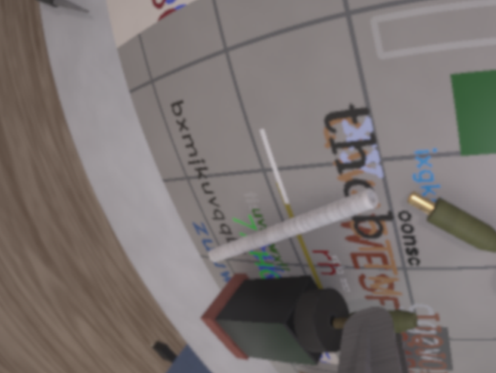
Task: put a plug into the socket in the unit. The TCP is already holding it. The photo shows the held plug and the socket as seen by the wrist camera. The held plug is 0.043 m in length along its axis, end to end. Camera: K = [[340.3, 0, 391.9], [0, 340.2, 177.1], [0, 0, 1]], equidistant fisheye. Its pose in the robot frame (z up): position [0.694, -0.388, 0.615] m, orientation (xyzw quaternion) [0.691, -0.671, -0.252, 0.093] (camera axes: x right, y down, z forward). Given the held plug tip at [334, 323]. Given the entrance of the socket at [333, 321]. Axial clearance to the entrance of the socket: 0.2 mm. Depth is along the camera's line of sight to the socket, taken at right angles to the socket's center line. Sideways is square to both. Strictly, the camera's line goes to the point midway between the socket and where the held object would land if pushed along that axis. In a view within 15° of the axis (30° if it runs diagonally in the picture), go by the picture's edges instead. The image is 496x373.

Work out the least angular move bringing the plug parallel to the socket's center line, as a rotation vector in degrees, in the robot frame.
[0, 0, 0]

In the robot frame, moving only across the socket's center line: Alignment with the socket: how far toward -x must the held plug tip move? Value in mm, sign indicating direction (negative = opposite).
-1.7

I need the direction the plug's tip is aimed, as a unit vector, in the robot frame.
[-0.33, 0.94, 0.00]
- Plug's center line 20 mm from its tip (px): [369, 322]
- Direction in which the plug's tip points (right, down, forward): [-0.91, 0.21, 0.35]
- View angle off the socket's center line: 56.1°
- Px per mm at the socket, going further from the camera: 1.1
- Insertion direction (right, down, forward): [-0.91, 0.21, 0.35]
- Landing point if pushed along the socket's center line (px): [334, 323]
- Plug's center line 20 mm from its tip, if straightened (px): [369, 322]
